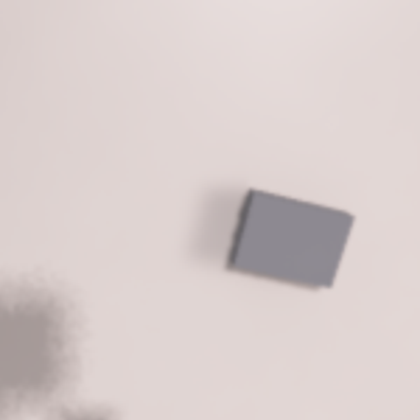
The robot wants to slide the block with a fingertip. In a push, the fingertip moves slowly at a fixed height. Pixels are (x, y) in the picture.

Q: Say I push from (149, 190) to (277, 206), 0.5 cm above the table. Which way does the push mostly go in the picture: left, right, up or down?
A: right

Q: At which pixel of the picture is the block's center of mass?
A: (290, 238)

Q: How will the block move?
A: It slides, and turns clockwise by about 25° (seen from above).
